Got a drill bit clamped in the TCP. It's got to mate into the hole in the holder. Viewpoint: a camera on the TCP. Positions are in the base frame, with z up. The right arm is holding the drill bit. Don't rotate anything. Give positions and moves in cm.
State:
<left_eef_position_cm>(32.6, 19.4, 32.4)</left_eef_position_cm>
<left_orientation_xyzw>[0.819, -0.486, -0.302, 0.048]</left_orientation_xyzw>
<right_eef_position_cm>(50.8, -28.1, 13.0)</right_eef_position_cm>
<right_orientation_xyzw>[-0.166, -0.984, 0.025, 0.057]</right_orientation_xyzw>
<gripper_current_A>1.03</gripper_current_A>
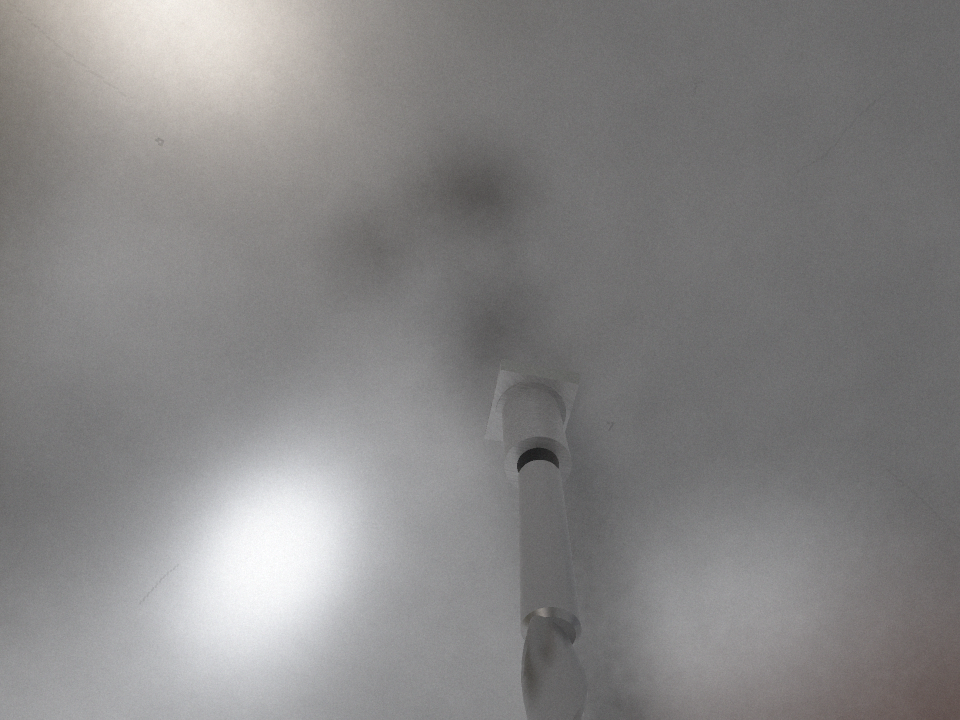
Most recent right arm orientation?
[-0.166, -0.984, 0.025, 0.057]
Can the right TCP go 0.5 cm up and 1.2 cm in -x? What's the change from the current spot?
(-1.2, 0.0, 0.5)
